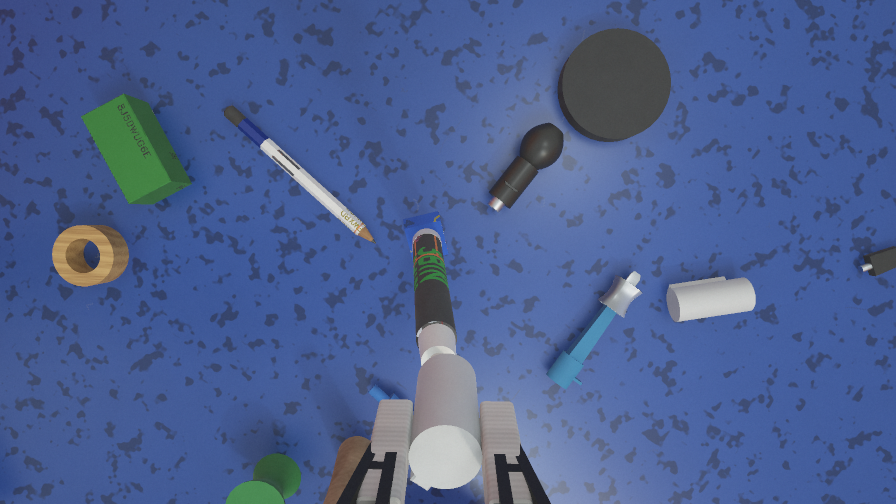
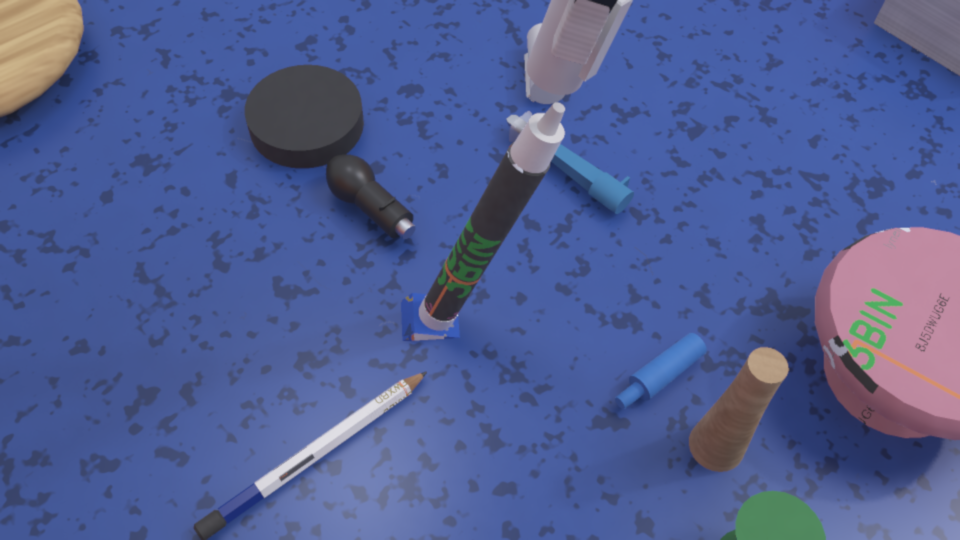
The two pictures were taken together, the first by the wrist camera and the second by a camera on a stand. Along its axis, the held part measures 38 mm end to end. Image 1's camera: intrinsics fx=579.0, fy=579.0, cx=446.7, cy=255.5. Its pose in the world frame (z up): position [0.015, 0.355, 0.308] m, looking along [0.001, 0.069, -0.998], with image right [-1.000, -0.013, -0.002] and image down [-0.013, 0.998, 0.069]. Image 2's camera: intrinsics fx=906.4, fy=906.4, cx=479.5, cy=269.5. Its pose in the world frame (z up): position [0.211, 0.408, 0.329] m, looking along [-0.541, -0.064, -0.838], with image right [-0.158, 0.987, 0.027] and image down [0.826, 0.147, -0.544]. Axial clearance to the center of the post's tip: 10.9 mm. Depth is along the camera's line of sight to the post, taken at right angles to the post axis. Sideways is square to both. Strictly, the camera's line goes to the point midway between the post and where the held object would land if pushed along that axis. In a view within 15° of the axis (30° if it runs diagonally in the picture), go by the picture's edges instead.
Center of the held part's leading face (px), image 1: (446, 379)
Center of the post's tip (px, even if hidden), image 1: (440, 377)
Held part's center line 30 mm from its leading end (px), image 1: (445, 437)
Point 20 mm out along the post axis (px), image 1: (444, 415)
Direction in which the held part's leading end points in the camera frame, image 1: [0.01, -0.28, 0.96]
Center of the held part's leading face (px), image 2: (554, 72)
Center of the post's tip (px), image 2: (558, 107)
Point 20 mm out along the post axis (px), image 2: (586, 60)
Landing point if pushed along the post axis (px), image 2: (540, 97)
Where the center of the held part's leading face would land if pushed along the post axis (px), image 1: (444, 360)

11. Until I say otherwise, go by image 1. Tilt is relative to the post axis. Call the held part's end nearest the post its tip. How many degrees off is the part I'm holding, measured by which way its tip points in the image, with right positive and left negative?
4°

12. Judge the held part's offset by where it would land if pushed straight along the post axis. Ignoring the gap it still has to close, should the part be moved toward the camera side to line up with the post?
No

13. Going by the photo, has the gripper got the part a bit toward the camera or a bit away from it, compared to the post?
A bit toward the camera, 6.1 mm.

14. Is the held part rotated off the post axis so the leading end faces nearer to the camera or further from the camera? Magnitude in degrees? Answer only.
Further, 6°

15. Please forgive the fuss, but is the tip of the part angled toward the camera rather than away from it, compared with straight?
No

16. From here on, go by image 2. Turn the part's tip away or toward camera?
toward
